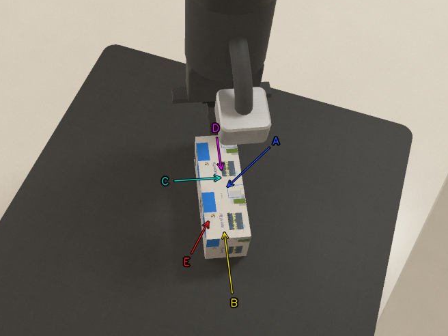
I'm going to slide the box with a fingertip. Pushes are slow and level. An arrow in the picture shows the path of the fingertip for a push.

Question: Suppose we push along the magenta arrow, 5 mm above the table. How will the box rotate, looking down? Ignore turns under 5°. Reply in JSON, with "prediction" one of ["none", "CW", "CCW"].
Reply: {"prediction": "none"}
